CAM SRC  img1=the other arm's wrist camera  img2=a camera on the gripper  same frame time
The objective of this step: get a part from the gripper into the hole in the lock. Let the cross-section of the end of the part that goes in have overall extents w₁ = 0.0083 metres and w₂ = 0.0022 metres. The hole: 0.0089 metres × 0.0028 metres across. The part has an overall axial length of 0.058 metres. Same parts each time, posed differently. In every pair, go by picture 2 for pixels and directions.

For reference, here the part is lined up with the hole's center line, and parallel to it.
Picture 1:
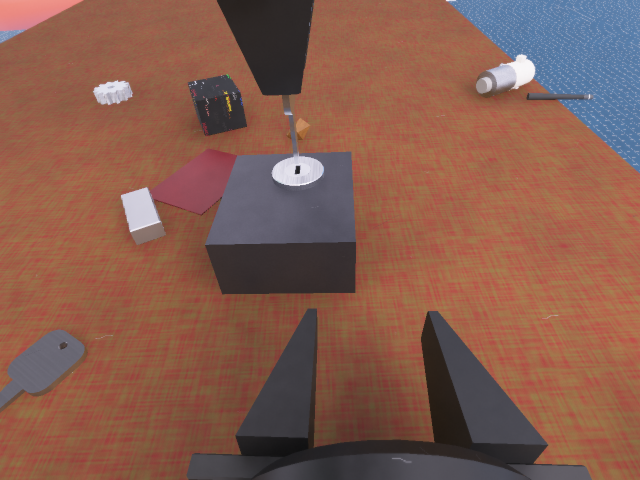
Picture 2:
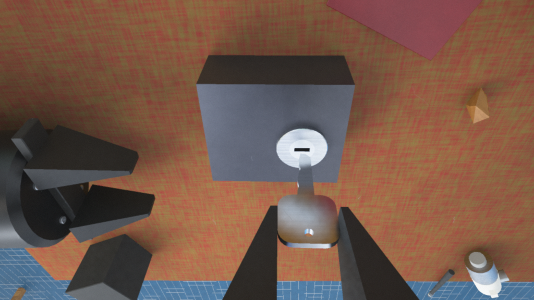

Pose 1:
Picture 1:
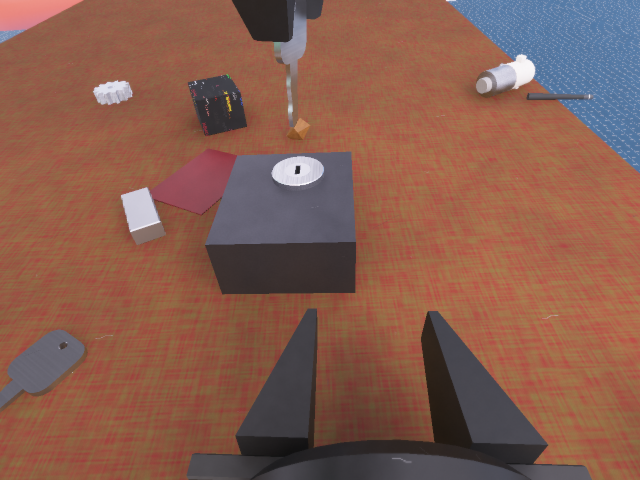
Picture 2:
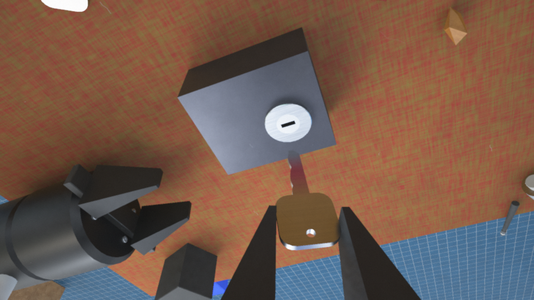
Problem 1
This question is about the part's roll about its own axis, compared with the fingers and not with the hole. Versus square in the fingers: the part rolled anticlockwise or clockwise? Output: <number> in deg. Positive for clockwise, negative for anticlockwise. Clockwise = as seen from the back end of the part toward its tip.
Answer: 0
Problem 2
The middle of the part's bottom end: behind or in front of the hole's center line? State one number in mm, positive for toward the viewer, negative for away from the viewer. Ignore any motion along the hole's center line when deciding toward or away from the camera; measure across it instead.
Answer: 0
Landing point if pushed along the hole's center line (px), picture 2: x=288, y=124

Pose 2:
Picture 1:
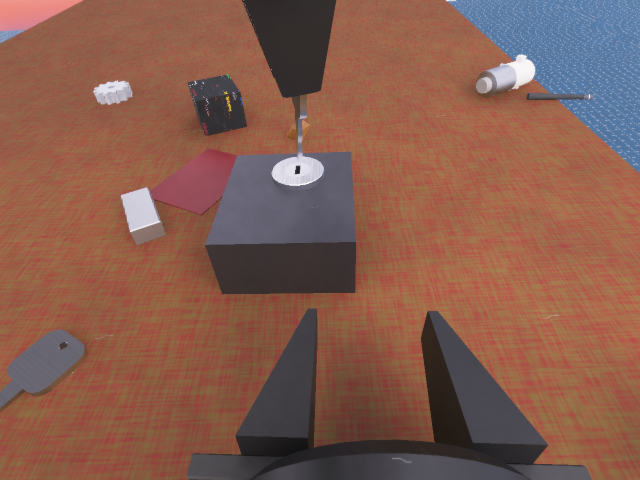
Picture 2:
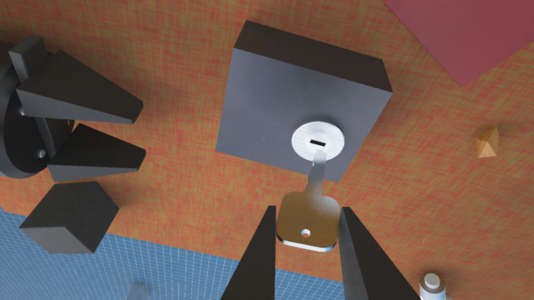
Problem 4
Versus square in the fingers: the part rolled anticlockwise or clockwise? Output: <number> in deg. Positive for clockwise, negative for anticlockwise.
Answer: -1
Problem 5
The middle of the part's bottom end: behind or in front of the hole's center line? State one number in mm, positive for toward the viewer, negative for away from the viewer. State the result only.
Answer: -2
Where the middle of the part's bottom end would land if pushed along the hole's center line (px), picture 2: x=319, y=145
